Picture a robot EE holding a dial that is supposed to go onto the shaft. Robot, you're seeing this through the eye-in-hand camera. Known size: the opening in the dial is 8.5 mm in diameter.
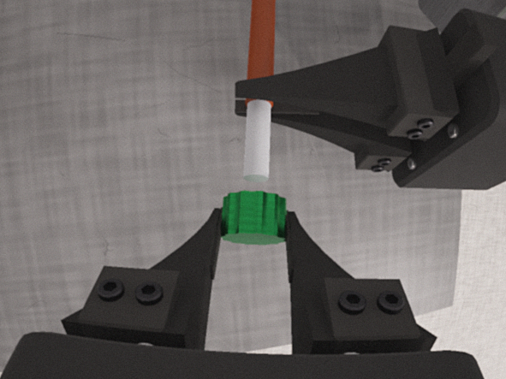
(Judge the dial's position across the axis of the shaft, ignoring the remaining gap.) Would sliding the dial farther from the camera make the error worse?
Yes
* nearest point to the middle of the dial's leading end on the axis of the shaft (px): (255, 198)
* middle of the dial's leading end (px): (255, 200)
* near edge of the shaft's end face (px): (256, 174)

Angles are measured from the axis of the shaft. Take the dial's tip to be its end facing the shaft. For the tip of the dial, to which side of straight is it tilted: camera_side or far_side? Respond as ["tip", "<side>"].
["tip", "far_side"]
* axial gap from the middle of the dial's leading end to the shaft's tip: 6.9 mm
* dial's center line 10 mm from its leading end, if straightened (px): (253, 230)
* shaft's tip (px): (255, 178)
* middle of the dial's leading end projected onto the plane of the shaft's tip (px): (255, 180)
